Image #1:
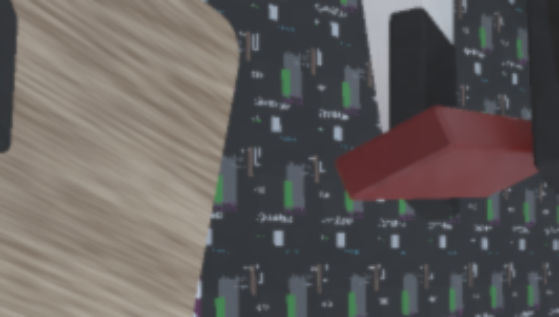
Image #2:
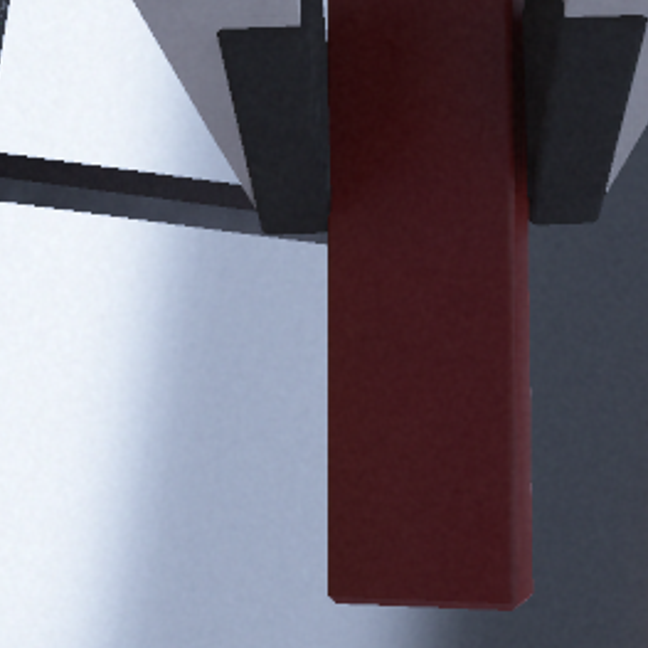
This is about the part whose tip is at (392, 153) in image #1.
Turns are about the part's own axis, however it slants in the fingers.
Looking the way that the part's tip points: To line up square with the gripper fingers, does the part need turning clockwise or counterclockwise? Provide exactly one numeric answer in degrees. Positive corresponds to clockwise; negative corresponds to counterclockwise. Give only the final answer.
-18
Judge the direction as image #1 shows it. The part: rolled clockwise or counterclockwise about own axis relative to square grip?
counterclockwise
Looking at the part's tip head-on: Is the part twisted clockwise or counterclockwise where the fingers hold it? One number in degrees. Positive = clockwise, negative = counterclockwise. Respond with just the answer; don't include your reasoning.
-18
